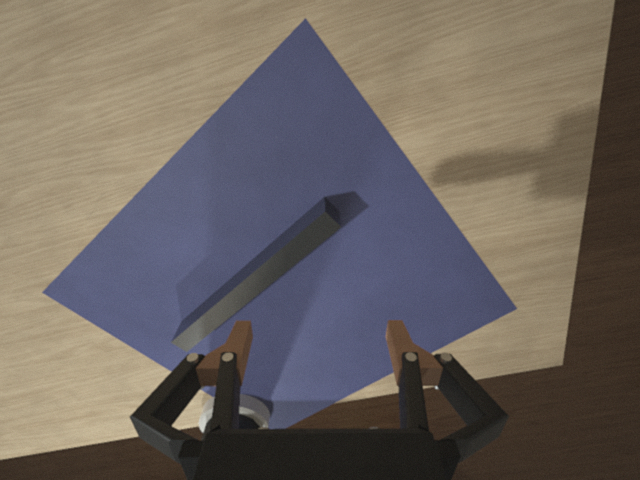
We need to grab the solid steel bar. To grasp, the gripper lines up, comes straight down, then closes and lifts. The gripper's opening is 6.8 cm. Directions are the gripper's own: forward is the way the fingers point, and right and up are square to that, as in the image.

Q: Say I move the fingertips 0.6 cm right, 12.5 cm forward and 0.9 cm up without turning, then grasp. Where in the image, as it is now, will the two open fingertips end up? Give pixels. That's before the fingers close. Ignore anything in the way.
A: [284, 207] and [368, 207]

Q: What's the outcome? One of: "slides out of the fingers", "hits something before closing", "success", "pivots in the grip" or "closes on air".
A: slides out of the fingers
